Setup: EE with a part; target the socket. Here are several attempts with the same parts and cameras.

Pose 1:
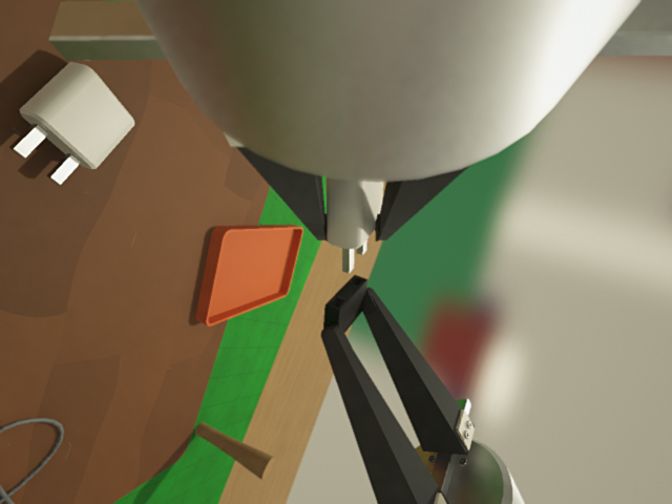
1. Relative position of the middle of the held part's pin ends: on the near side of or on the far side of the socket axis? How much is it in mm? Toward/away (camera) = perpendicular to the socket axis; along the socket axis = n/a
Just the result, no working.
Far side, 20 mm

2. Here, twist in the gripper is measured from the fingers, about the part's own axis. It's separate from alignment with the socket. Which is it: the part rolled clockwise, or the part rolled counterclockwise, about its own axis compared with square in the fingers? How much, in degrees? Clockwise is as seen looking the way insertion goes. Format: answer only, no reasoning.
Clockwise, 22°

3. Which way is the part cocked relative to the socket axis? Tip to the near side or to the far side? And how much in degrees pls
Near side, 2°

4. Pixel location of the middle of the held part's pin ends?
(355, 260)

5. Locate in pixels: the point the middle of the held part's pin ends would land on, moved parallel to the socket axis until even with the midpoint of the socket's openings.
(353, 270)

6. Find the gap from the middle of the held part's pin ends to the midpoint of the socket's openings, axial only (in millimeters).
7 mm

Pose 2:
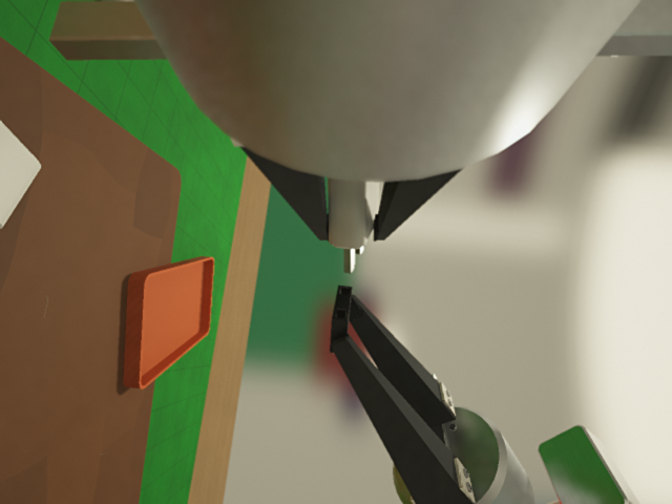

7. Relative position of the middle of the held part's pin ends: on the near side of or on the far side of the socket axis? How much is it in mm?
Far side, 16 mm

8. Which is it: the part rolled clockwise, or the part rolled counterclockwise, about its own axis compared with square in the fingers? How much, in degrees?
Clockwise, 16°

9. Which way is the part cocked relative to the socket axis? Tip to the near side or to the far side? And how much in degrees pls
Far side, 2°

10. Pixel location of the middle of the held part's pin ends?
(354, 260)

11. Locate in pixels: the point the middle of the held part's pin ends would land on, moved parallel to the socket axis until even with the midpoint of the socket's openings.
(351, 286)

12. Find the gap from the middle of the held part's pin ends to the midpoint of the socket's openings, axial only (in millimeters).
17 mm

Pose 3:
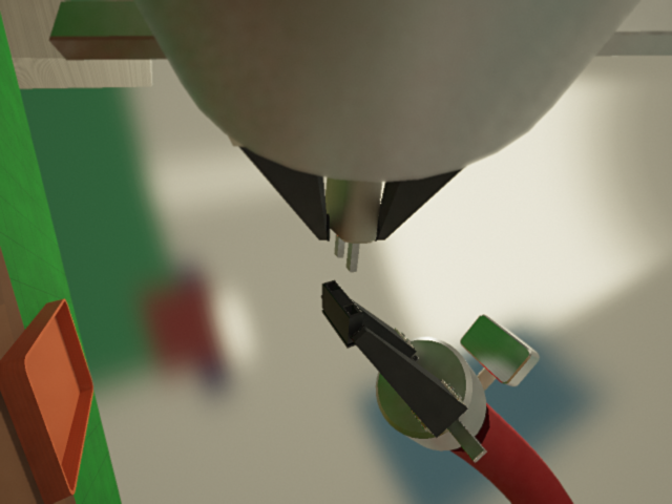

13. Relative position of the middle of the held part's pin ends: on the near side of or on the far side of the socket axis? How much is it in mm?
Far side, 12 mm

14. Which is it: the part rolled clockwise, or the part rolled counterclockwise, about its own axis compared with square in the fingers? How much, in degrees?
Counterclockwise, 18°

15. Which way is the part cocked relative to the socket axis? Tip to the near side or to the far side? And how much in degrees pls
Near side, 14°

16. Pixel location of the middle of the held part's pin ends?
(344, 262)

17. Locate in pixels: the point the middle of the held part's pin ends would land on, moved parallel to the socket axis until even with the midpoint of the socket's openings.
(343, 284)

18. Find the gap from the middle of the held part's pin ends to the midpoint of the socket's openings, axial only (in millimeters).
15 mm

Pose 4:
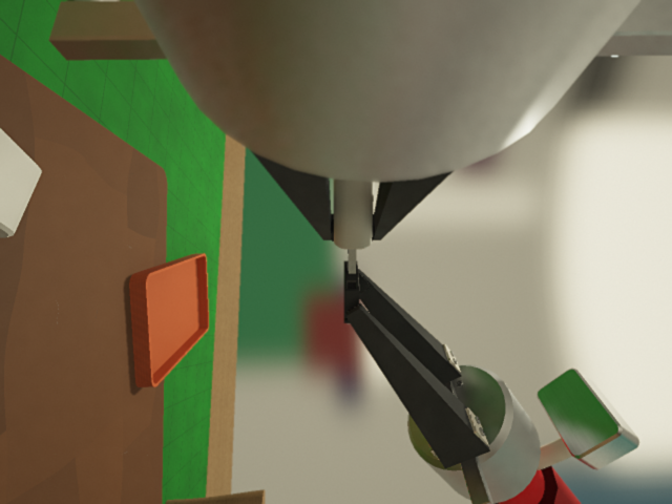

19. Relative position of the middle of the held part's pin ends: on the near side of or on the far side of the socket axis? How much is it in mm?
0 mm

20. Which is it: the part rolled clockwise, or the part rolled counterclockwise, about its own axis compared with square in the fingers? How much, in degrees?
0°

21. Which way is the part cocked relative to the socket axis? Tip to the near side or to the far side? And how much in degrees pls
0°

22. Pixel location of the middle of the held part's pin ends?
(351, 260)

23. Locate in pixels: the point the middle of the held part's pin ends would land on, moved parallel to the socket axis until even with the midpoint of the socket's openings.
(351, 274)

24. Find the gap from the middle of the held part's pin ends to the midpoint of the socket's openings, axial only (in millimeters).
9 mm

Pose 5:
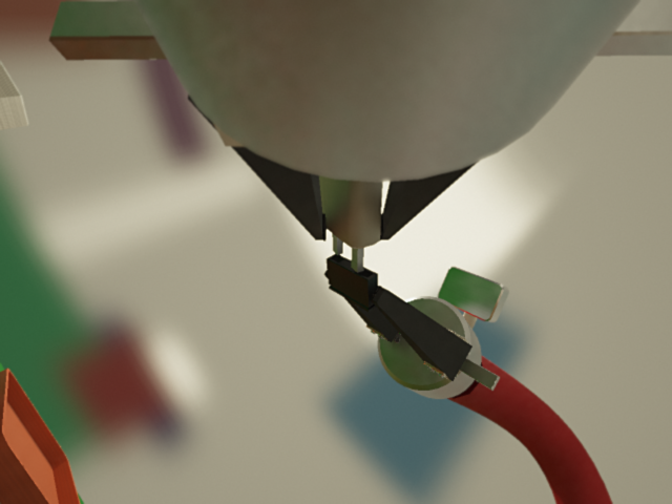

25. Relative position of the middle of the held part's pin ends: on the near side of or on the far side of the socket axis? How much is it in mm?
Far side, 3 mm

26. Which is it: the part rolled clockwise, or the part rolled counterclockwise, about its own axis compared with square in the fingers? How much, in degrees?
Counterclockwise, 29°

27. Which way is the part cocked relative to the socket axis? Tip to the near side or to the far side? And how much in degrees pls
Near side, 4°

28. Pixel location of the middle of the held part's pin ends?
(347, 261)

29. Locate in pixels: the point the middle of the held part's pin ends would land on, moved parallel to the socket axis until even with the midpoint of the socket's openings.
(347, 262)

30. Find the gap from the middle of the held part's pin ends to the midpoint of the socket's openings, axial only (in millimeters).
1 mm

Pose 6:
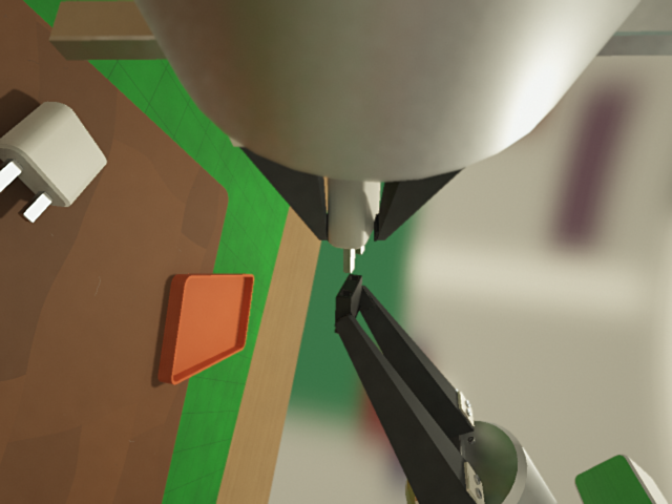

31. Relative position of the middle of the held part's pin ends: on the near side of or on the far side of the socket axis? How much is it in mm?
Far side, 3 mm

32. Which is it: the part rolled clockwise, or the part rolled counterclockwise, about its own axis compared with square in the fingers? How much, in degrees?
Clockwise, 17°

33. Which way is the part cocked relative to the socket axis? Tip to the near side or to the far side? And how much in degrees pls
Far side, 9°

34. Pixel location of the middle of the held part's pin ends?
(354, 260)

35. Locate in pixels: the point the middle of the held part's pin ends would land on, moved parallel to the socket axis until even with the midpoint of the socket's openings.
(353, 283)

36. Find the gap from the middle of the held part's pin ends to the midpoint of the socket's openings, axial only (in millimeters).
14 mm

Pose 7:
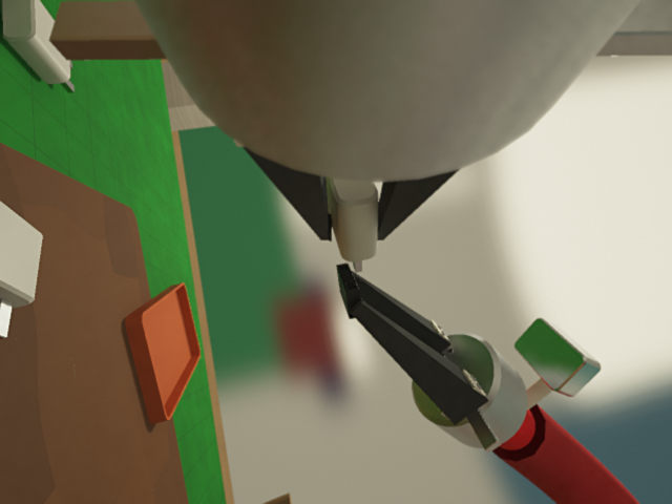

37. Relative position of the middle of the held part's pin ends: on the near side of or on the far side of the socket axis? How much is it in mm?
Near side, 16 mm

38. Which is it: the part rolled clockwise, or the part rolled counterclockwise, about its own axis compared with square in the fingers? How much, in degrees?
Counterclockwise, 13°

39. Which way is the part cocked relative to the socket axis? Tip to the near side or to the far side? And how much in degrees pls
Far side, 21°

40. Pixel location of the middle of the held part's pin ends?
(352, 253)

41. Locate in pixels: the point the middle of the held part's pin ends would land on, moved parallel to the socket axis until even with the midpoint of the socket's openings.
(356, 288)

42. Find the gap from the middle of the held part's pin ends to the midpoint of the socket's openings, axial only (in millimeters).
24 mm
